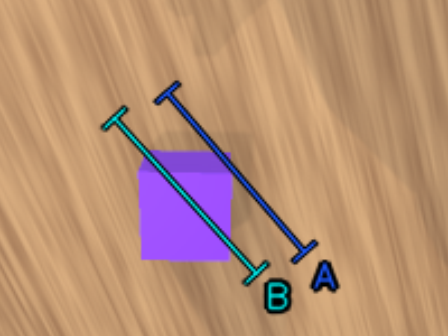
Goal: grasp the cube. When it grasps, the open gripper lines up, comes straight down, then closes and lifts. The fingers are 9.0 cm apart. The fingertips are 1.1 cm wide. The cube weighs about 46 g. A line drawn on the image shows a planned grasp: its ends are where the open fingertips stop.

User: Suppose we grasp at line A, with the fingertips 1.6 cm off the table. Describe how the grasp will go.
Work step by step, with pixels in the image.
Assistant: Open fingertips: (167, 92) and (304, 251)
Way in: clear.
The fingers overlap it by 2.1 cm from their tips.
They meet a corner or a slope.
That's too steep for friction to hold.
Answer: It slips out as the fingers close.
